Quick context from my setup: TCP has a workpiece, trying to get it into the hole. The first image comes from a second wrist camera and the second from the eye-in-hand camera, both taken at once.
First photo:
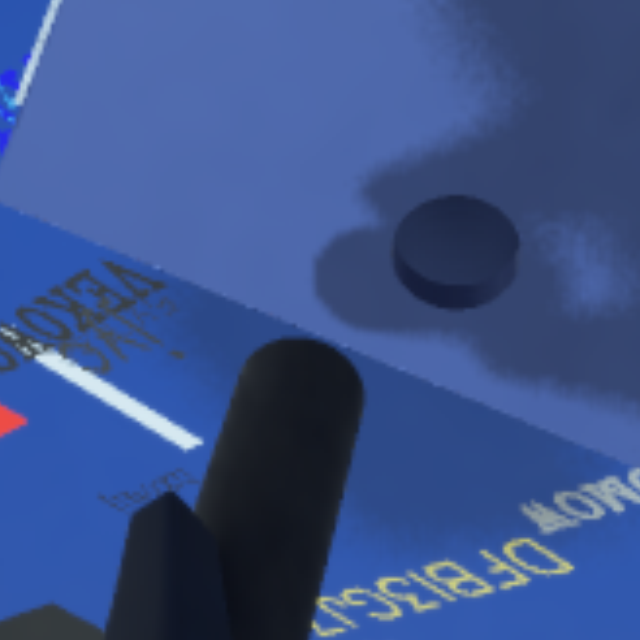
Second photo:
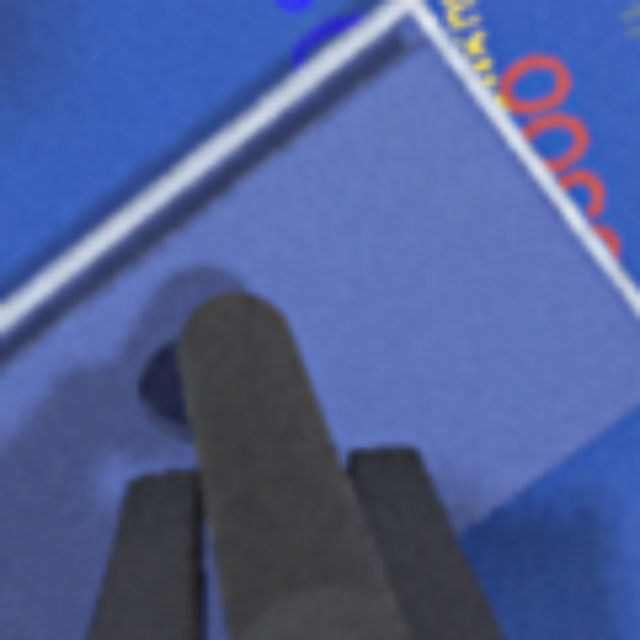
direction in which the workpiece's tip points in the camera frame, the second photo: [-0.13, -0.33, 0.93]
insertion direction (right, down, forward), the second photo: [-0.06, -0.36, 0.93]
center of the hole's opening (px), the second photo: [195, 390]
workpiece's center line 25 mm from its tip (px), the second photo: [258, 430]
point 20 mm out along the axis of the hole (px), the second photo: [193, 453]
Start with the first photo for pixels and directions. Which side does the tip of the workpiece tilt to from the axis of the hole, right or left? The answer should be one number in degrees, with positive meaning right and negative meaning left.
3
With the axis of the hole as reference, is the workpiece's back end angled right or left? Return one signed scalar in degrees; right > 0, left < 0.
-3
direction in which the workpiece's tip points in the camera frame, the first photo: [0.14, -0.57, 0.81]
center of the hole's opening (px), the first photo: [456, 253]
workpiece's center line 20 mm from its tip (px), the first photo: [266, 512]
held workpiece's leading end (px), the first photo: [300, 393]
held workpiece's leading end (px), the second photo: [236, 348]
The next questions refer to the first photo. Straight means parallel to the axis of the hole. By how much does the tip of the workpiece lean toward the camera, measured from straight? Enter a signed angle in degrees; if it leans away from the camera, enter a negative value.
-3°
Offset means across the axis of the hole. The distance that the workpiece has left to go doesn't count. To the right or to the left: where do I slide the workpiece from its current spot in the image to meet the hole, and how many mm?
To the right, 14 mm
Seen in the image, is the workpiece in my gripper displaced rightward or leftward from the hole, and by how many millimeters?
Leftward, 14 mm
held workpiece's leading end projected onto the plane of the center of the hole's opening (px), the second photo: [235, 282]
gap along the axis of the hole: 24 mm
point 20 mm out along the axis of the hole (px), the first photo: [449, 360]
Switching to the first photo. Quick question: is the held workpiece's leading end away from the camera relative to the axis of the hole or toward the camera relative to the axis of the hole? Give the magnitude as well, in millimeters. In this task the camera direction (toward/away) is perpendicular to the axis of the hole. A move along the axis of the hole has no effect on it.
away, 3 mm
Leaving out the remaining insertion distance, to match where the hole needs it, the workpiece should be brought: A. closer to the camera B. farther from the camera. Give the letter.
A
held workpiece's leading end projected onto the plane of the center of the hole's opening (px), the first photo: [321, 265]
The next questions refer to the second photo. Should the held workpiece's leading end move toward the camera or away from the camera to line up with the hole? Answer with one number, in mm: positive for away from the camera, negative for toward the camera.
13
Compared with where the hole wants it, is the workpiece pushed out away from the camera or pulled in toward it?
Pulled in
